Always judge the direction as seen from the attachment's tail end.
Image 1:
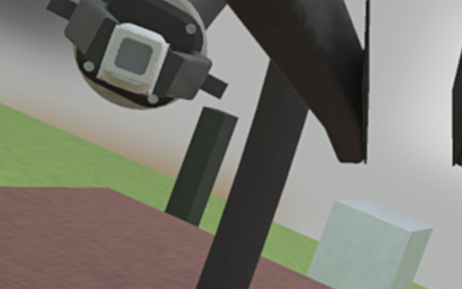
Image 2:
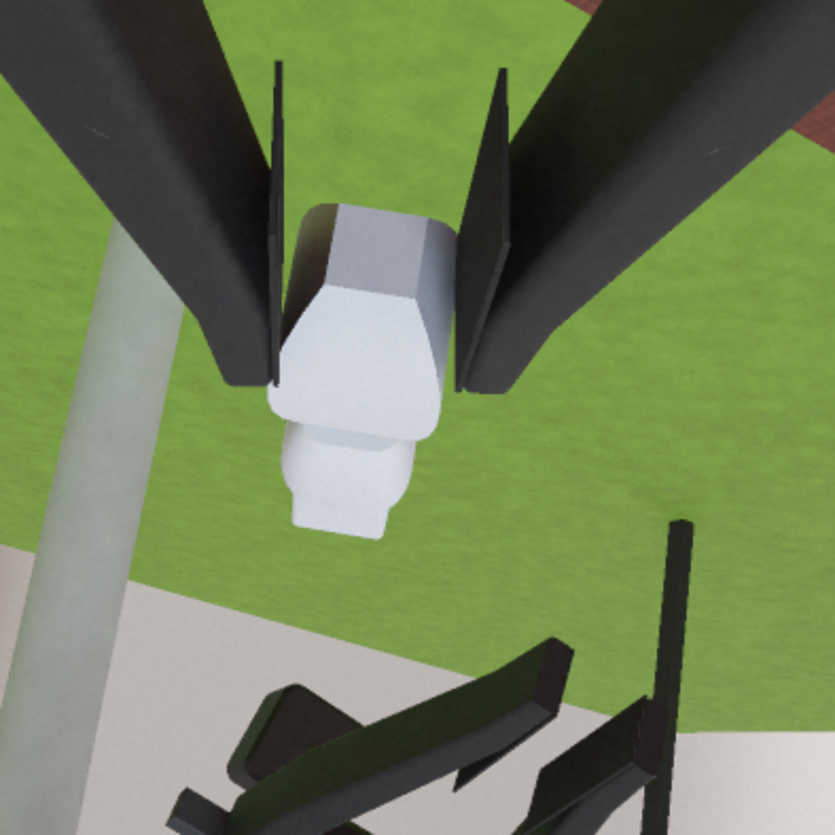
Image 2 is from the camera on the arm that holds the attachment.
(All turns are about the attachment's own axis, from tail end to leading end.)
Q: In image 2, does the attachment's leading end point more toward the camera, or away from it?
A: Away

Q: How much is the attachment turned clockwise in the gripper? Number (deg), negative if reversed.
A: 8

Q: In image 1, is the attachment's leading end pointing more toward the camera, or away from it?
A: Toward

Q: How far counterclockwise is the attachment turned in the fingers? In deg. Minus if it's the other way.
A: -8
